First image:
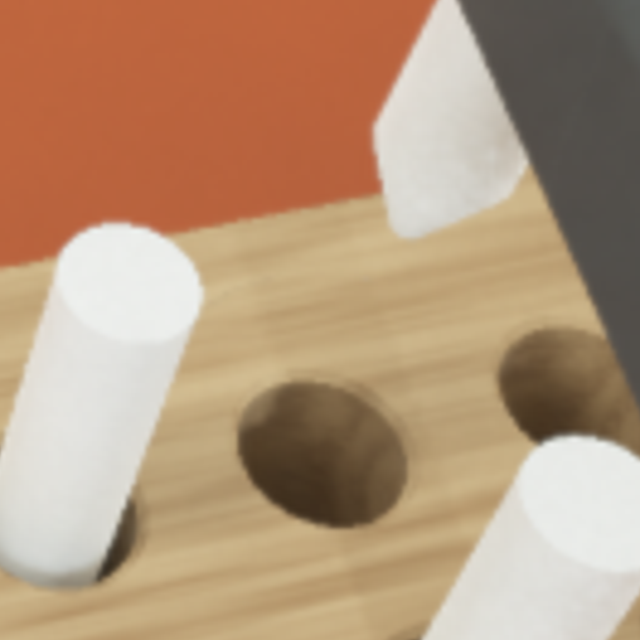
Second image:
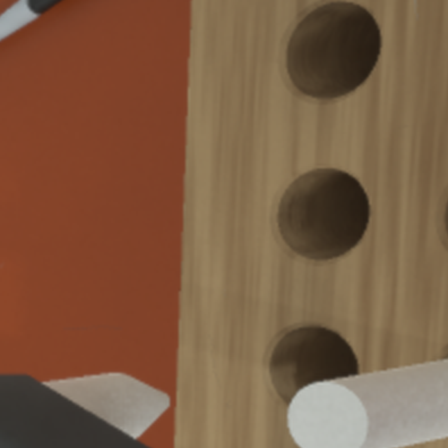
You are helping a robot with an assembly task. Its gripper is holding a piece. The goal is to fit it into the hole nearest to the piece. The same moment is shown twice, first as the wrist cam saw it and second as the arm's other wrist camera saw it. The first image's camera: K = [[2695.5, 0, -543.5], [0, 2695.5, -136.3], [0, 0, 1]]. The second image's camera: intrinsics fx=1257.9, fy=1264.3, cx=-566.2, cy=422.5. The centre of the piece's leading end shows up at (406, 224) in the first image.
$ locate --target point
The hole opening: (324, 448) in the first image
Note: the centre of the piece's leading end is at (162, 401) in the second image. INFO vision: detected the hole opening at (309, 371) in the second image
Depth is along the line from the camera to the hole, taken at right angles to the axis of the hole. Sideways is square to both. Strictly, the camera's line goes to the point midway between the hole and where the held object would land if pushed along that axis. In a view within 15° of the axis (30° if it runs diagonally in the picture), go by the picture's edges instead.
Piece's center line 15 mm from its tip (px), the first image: (477, 94)
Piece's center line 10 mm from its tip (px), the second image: (110, 409)
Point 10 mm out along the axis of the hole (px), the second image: (261, 379)
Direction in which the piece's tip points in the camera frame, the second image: [0.92, -0.11, 0.37]
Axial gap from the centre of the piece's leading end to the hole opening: 0.0284 m
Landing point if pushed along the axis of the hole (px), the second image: (302, 376)
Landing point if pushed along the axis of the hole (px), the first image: (307, 439)

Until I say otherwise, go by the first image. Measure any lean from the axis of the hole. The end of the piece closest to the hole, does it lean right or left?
It leans left.

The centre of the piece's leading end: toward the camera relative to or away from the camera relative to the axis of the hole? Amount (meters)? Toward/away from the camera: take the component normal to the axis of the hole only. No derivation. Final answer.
0.0000 m
